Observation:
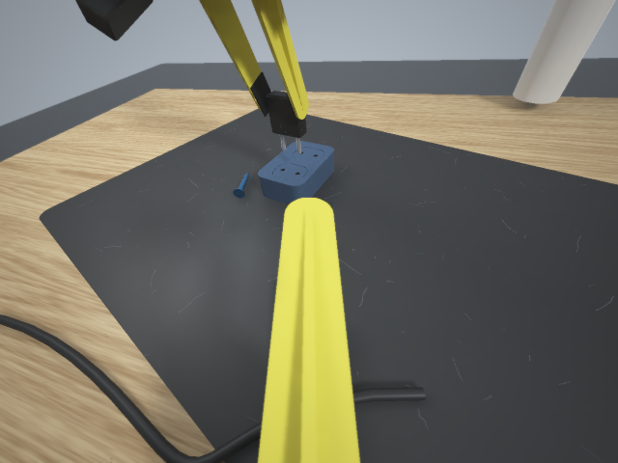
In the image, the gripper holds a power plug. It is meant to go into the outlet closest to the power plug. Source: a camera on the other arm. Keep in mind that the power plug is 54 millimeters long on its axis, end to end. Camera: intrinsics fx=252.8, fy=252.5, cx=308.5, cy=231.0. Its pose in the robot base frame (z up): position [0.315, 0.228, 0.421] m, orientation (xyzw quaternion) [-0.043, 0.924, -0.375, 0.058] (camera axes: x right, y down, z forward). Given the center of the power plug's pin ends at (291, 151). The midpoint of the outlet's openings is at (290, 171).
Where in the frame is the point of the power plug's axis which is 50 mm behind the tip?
(284, 99)

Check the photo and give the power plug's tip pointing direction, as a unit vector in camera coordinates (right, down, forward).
[0.07, 0.70, 0.71]

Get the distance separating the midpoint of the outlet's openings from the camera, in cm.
28.1 cm

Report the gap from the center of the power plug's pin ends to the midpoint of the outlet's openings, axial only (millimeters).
21.4 mm

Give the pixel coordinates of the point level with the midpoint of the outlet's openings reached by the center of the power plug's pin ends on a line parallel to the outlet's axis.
(294, 169)

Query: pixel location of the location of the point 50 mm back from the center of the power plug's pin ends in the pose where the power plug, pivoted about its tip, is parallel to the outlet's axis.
(284, 99)

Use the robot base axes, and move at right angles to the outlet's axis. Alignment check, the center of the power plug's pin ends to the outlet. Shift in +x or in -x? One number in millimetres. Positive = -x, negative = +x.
-3.9

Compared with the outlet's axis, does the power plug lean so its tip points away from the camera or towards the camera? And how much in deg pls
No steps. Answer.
0 deg

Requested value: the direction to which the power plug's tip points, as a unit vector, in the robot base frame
[0.00, 0.00, -1.00]

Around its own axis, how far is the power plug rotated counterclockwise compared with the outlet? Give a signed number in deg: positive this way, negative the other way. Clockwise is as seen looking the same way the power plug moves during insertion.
-1

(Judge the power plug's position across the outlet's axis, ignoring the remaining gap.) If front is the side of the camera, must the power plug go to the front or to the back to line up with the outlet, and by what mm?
To the front, 3.3 mm.

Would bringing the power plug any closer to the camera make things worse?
No

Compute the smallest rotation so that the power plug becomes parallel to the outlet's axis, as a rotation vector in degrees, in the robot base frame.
[0, 0, 0]
